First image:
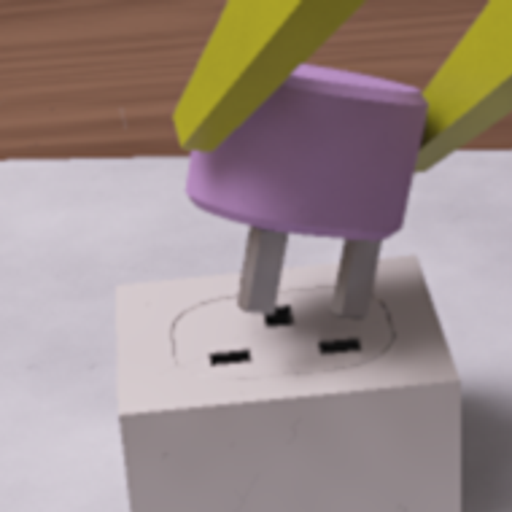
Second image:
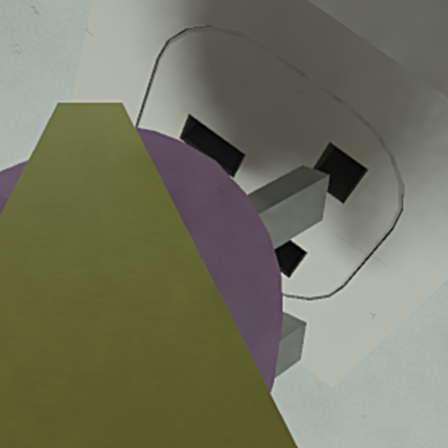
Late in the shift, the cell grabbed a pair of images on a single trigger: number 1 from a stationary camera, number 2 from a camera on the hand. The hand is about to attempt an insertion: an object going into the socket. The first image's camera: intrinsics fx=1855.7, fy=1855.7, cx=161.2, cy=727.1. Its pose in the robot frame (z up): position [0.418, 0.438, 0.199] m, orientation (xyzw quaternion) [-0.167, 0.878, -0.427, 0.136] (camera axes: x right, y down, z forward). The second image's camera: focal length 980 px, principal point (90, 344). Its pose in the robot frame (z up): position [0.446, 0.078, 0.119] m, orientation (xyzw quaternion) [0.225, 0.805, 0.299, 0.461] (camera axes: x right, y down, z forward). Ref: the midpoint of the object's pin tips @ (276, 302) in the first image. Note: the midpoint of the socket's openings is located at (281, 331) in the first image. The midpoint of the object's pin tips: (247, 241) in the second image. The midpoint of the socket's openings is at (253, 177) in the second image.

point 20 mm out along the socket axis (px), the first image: (275, 238)
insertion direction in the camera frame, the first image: [0.10, 0.79, 0.60]
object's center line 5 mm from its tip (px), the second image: (224, 254)
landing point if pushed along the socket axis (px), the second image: (280, 201)
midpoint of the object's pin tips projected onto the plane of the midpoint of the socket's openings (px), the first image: (279, 342)
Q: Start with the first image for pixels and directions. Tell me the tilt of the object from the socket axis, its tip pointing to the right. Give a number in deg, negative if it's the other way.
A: -14
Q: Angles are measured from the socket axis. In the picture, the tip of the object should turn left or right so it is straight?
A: right
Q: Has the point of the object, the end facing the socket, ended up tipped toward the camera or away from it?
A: Toward the camera
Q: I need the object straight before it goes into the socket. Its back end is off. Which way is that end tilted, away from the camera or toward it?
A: Away from the camera.
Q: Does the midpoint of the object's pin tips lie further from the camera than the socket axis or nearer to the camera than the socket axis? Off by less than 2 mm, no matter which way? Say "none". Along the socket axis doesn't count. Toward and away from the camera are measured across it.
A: nearer
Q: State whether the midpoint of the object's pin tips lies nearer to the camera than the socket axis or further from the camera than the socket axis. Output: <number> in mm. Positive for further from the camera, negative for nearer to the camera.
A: -5.1
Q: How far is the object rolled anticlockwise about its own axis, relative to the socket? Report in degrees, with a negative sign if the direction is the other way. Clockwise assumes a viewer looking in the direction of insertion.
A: +27
